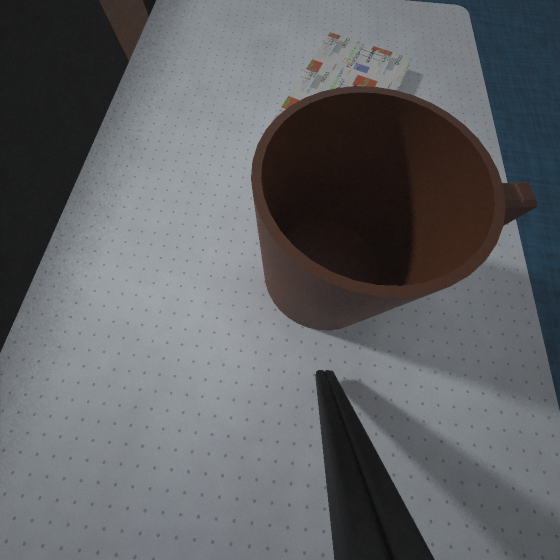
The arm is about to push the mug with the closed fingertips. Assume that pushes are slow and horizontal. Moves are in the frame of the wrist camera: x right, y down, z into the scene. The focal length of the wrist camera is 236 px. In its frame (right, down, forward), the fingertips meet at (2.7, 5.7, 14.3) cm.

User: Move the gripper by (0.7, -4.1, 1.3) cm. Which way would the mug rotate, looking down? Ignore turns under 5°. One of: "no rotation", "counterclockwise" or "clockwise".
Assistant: no rotation

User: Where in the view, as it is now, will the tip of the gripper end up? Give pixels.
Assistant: (330, 303)

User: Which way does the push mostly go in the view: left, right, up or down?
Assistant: up

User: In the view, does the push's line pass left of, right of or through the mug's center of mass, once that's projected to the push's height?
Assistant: Through it

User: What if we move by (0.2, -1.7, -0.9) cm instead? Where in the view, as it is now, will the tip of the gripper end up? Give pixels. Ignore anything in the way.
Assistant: (330, 351)
